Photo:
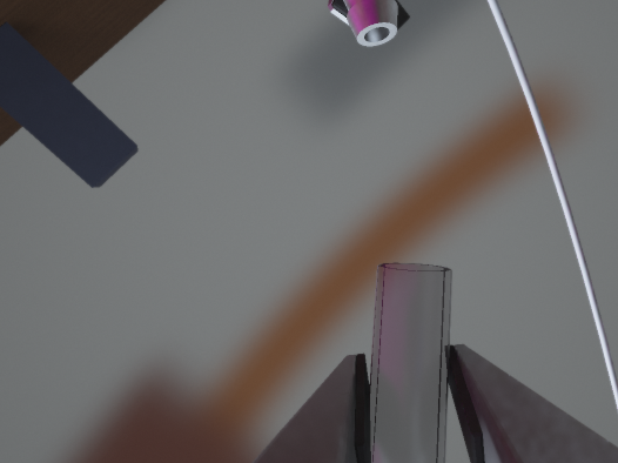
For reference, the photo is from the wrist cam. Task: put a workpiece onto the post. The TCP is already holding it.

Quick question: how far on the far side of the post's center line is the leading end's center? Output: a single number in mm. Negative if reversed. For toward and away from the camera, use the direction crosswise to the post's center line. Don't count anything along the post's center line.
-2.9
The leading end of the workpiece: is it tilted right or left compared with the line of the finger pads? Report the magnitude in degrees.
Right, 10.3 degrees
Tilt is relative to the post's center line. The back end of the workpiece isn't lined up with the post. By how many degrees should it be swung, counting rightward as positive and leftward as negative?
+15.2°
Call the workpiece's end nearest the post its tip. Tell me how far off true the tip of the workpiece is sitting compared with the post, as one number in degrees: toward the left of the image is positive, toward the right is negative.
-15.2°
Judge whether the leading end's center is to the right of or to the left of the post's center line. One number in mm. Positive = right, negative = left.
-3.7
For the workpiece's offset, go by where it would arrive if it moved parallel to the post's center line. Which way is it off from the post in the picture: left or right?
Left
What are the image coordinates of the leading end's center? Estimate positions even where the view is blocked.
(414, 267)
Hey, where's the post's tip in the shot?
(377, 34)
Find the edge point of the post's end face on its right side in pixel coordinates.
(397, 29)
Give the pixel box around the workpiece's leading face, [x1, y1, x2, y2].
[377, 262, 452, 271]
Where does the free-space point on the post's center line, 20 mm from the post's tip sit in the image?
(392, 101)
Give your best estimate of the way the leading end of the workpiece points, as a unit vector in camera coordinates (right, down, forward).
[0.08, -0.98, 0.18]
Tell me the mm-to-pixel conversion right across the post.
3.7
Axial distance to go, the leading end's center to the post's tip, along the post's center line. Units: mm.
64.4 mm
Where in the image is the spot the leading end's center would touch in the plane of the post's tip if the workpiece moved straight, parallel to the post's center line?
(362, 33)
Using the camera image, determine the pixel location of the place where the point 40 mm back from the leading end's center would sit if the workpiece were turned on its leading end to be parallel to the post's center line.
(452, 438)
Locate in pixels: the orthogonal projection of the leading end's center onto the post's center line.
(429, 265)
